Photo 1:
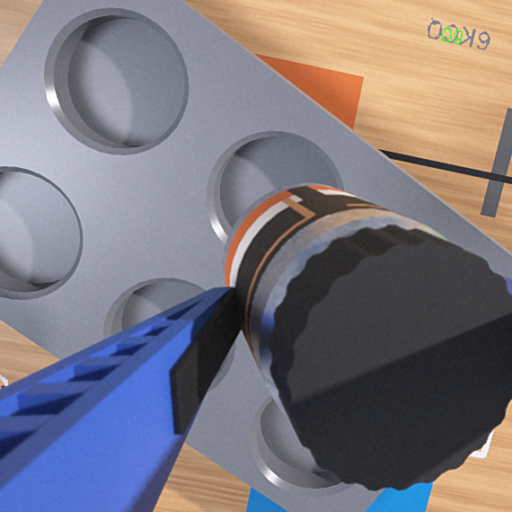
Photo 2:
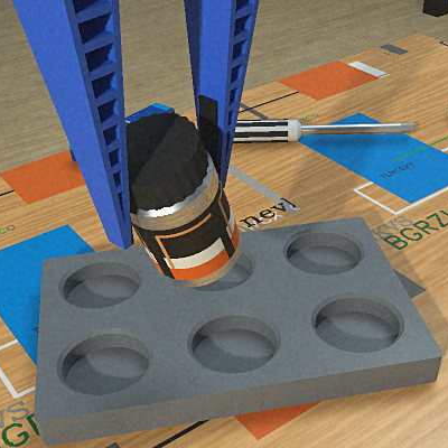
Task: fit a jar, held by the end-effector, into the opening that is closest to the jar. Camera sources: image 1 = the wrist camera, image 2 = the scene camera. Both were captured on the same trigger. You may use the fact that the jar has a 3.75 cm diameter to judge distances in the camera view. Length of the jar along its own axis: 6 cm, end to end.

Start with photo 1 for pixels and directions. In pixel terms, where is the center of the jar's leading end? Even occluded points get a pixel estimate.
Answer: [302, 261]
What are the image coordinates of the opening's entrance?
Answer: [275, 200]
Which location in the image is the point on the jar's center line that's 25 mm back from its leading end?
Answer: [336, 293]
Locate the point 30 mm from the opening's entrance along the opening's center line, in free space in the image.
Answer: [261, 221]
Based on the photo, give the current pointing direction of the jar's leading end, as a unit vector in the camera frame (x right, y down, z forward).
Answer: [-0.34, -0.15, 0.93]
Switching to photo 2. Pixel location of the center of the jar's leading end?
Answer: [199, 253]
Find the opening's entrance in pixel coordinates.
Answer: [234, 339]
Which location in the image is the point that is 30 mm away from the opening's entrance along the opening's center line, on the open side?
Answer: [231, 291]
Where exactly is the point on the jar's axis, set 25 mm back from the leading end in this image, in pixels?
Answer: [181, 214]
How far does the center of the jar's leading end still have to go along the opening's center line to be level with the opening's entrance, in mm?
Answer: 57 mm
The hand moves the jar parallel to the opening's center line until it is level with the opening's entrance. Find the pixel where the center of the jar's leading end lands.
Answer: [209, 351]
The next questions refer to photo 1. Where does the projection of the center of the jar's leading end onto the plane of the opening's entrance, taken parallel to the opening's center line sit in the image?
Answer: [317, 211]
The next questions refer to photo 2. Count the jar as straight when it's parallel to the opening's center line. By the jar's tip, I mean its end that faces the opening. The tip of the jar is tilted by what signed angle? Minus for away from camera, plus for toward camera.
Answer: -15°
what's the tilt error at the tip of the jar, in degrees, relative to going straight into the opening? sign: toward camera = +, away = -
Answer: -15°
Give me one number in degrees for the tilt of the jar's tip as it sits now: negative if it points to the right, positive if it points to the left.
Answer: -13°
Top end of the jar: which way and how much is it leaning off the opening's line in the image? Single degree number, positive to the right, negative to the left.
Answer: -13°
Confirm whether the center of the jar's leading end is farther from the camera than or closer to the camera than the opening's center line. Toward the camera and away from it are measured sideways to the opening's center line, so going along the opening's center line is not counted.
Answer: Closer
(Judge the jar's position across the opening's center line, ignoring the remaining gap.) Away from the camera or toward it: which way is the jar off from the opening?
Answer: toward
